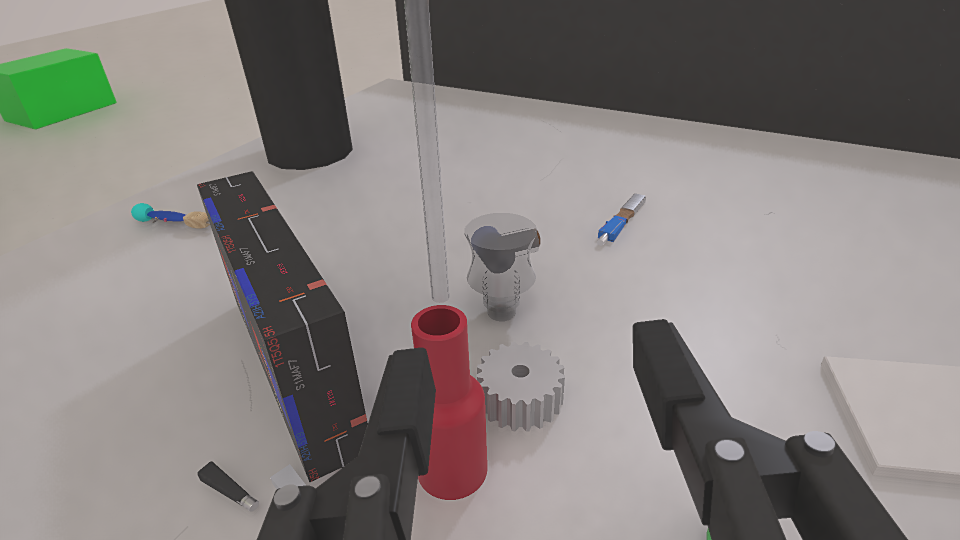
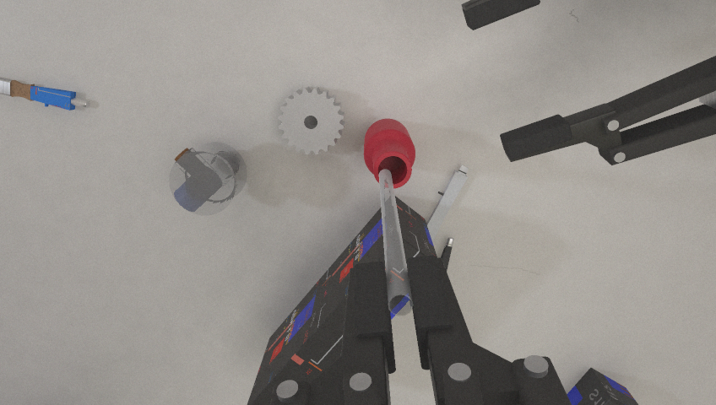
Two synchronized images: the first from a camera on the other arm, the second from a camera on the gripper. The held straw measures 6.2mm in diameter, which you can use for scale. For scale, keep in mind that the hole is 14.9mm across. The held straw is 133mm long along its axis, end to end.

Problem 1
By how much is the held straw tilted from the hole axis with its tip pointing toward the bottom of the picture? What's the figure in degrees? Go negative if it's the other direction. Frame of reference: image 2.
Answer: 0
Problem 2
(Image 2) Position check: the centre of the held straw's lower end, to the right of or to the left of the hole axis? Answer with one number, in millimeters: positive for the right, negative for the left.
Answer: -4.1
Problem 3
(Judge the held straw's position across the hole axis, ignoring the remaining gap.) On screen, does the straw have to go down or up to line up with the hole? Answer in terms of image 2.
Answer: Up
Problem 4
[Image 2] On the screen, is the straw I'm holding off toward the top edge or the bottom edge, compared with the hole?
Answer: bottom
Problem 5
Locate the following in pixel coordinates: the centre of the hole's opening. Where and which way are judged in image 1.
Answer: (439, 321)
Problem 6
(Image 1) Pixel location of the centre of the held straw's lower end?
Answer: (440, 297)
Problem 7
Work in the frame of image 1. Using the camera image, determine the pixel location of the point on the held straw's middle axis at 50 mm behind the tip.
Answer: (429, 164)
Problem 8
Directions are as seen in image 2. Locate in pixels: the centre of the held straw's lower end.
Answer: (385, 175)
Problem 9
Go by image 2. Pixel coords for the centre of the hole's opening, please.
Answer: (392, 170)
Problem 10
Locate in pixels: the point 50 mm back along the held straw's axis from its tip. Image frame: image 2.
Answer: (388, 205)
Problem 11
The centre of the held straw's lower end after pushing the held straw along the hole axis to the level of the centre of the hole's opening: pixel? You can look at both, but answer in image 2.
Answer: (384, 171)
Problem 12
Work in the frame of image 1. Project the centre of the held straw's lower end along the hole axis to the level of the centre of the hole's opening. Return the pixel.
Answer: (442, 314)
